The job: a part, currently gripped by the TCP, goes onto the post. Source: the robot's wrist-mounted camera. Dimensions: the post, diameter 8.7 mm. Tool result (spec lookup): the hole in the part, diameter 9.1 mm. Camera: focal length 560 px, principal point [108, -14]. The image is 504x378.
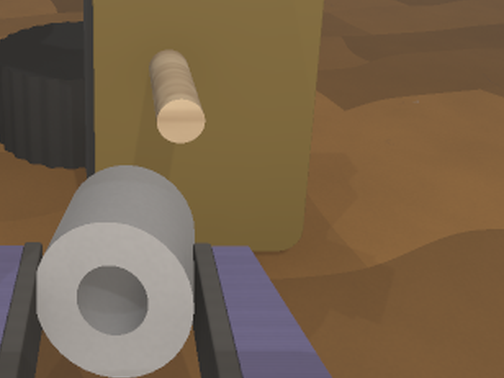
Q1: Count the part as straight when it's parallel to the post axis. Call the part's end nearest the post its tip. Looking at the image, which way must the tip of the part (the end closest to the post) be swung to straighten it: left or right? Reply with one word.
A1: left
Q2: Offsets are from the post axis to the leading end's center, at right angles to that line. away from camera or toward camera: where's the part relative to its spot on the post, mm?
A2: away from camera, 9.0 mm
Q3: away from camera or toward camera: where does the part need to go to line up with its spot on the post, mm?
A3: toward camera, 9.0 mm
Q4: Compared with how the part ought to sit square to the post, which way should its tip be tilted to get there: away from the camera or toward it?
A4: Toward it
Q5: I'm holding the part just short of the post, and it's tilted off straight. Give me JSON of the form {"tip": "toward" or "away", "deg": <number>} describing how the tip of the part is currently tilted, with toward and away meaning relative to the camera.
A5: {"tip": "away", "deg": 11}
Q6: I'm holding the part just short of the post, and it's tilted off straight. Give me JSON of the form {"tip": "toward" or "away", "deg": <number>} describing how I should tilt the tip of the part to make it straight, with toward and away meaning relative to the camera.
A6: {"tip": "toward", "deg": 11}
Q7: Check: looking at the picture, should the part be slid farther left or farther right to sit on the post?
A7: Farther right
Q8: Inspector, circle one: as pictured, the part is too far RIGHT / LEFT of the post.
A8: Left
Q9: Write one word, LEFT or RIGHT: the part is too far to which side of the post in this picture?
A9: LEFT
